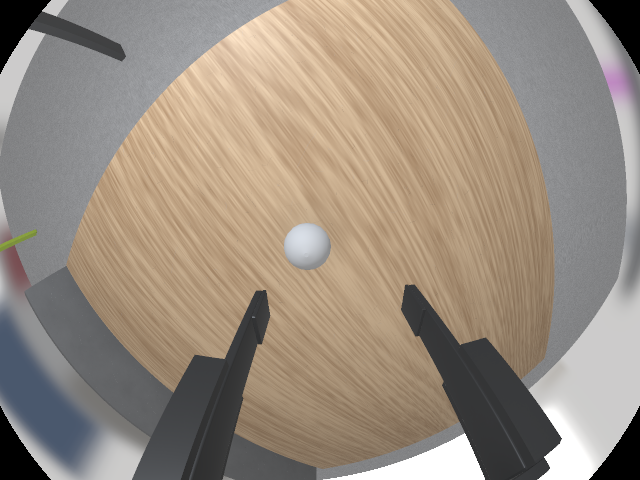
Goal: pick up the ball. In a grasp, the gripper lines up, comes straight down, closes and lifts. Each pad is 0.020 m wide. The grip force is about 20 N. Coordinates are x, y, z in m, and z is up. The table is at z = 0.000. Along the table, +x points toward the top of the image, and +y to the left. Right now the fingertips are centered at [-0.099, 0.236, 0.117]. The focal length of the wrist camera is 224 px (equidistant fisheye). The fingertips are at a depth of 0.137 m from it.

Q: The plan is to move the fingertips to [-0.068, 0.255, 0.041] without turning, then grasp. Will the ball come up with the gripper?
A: No

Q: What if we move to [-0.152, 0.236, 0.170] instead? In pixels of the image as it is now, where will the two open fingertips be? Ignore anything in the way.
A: [266, 419] and [409, 411]

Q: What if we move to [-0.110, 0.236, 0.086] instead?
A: [277, 293] and [387, 289]

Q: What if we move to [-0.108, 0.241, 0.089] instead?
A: [270, 293] and [383, 289]

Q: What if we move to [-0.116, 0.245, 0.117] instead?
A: [258, 323] and [386, 319]

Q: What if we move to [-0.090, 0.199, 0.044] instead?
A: [324, 250] and [414, 247]

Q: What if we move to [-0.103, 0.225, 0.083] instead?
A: [291, 283] and [400, 278]

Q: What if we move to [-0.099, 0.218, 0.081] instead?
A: [300, 278] and [408, 273]

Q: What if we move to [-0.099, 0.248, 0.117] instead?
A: [251, 302] and [386, 298]
